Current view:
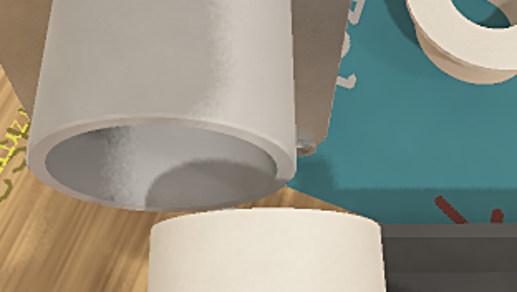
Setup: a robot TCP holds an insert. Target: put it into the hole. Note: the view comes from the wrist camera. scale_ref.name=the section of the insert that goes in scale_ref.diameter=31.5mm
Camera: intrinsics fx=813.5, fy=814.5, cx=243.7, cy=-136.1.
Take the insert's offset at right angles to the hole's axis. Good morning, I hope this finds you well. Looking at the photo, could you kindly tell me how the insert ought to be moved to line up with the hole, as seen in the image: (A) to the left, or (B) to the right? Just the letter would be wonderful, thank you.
A
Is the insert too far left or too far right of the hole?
right
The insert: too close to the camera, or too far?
Too far
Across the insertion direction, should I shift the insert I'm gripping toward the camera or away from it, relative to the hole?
I should shift it toward the camera.
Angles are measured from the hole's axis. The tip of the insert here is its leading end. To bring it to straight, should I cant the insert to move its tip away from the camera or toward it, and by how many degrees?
Tip away from the camera, 6.1°
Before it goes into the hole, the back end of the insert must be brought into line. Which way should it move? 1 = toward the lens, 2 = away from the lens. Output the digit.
1
